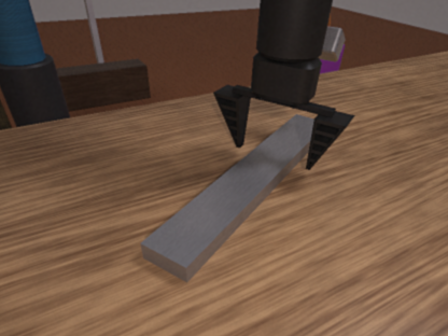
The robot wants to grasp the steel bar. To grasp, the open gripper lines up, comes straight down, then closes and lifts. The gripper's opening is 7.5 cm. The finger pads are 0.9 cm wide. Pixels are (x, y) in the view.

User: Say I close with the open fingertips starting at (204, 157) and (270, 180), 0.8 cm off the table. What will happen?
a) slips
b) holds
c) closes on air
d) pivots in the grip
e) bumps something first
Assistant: e
